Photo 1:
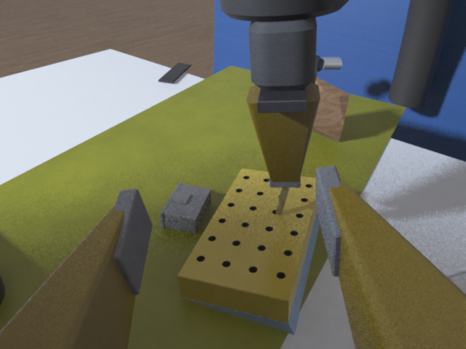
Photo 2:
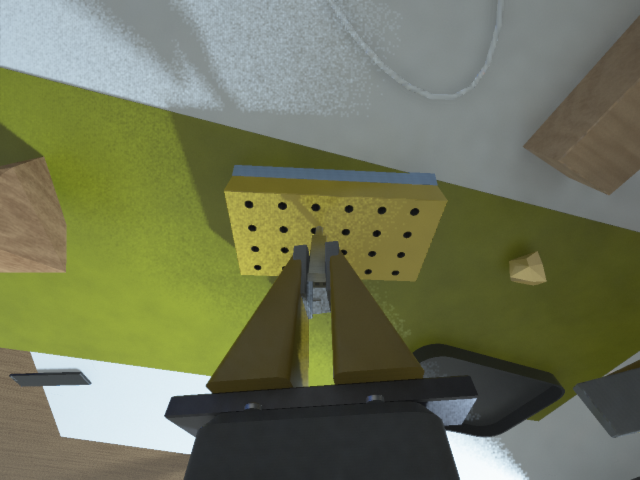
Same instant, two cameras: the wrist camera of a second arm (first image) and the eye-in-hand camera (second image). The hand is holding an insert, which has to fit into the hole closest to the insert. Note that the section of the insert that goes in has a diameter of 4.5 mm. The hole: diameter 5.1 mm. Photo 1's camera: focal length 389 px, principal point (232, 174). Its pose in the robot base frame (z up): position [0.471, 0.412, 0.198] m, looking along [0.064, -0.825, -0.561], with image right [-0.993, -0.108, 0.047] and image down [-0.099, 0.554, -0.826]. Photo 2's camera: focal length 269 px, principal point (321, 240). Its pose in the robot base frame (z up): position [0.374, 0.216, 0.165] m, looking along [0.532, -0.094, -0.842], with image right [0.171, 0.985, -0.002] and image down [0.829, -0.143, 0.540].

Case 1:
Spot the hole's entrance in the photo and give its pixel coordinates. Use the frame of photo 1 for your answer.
(275, 211)

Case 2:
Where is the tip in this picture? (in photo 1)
(278, 213)

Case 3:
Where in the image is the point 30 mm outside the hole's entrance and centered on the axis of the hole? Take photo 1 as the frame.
(276, 176)

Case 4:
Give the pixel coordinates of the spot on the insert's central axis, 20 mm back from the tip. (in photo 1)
(285, 190)

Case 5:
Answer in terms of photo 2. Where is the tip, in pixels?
(319, 229)

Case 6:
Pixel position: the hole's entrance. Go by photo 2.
(314, 230)

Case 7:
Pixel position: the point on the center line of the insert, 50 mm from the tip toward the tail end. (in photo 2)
(316, 277)

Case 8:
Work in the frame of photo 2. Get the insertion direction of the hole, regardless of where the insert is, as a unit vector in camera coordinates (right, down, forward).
[0.01, -0.63, 0.78]

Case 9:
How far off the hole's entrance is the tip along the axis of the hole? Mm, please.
1.7 mm

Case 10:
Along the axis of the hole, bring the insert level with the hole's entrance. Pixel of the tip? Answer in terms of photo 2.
(319, 227)

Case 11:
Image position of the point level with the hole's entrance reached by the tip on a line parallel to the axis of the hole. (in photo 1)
(278, 214)

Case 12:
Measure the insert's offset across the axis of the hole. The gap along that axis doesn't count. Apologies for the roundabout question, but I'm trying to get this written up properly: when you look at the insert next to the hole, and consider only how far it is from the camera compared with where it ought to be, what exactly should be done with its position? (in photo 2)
Move it farther from the camera

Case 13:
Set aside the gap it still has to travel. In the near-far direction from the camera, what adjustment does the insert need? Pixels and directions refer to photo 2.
Move it farther from the camera.

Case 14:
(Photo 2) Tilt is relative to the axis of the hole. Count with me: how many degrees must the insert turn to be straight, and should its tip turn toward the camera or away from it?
12 degrees, toward the camera.

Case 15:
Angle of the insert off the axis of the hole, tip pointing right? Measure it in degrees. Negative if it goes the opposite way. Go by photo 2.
1

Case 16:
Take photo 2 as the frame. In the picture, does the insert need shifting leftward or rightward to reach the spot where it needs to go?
It needs shifting leftward.
